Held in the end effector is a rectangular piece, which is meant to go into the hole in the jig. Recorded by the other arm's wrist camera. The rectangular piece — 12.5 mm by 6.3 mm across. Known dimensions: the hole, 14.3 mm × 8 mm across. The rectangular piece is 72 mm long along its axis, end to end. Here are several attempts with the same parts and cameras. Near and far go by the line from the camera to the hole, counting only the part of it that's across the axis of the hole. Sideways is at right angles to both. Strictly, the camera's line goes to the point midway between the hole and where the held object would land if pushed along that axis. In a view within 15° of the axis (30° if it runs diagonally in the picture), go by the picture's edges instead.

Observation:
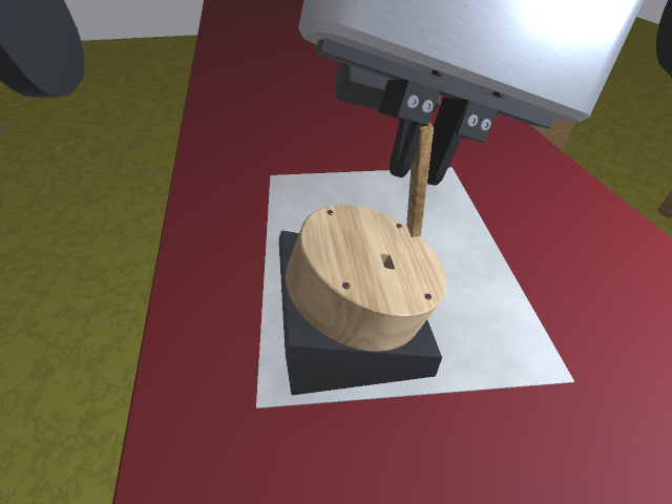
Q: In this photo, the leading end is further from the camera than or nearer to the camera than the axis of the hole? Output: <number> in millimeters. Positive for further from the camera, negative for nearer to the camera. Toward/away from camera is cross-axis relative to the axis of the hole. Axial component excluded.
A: +2.5
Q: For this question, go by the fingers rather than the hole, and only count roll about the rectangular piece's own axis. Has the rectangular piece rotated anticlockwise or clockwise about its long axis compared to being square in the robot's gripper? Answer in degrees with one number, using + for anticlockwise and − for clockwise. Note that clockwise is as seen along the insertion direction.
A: 0
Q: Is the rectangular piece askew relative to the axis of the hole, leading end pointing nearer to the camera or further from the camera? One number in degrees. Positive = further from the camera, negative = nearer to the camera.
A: +15
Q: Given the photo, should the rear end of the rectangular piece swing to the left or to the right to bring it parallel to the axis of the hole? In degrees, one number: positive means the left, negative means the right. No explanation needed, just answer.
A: -19
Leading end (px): (413, 229)
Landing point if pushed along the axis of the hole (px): (394, 262)

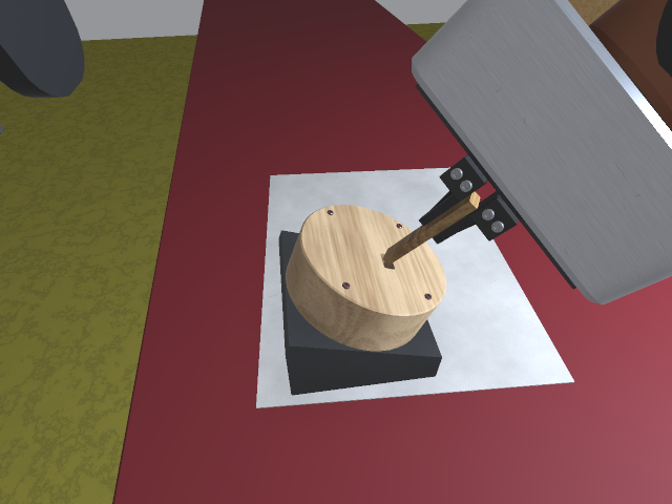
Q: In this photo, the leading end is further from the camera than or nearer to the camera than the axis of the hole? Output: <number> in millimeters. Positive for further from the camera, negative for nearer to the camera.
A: +2.4
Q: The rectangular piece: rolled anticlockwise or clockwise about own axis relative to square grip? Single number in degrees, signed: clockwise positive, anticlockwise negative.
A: -15
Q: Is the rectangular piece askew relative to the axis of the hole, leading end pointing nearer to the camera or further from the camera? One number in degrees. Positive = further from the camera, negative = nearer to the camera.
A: +7
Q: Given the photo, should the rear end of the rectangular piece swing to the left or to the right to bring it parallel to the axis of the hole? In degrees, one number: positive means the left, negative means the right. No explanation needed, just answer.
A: +20
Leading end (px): (388, 256)
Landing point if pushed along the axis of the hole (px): (387, 258)
